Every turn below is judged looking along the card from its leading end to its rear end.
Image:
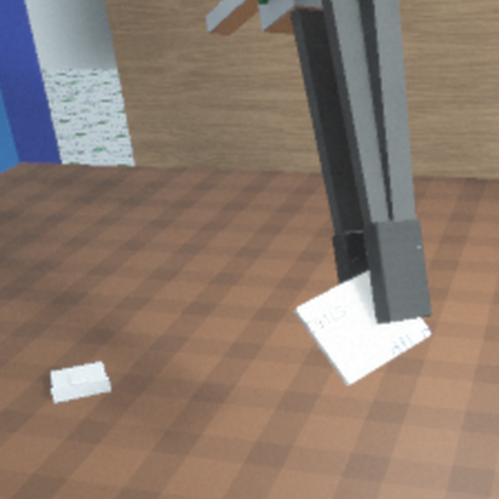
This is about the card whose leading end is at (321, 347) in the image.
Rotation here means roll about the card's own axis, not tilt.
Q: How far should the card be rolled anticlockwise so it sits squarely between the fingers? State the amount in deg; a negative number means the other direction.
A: -24
